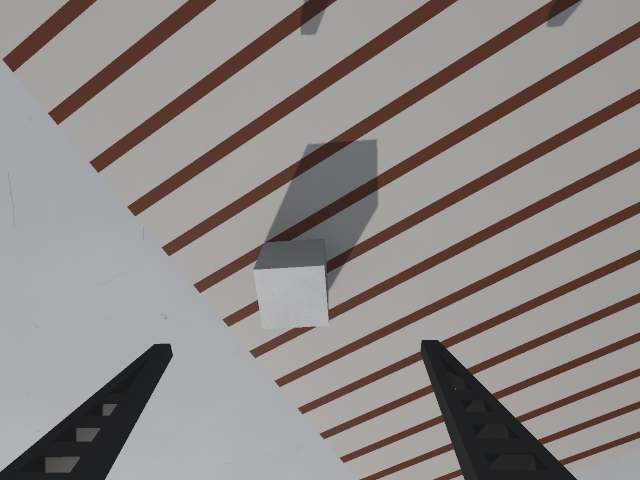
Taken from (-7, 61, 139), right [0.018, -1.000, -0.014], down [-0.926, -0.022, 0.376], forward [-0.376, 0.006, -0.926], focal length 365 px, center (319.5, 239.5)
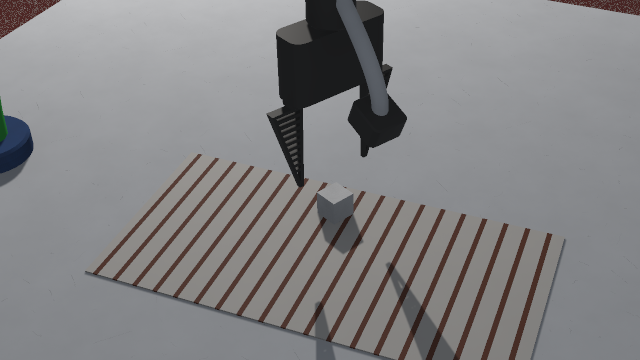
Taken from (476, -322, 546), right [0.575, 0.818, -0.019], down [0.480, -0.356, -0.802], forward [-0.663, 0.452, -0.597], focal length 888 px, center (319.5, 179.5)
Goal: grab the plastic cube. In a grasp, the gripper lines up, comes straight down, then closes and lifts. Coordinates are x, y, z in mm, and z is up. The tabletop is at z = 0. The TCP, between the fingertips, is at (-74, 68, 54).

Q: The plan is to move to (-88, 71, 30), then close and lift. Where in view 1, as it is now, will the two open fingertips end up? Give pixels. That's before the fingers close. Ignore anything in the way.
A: (196, 336) and (393, 333)

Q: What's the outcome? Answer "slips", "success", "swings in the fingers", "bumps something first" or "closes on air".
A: closes on air
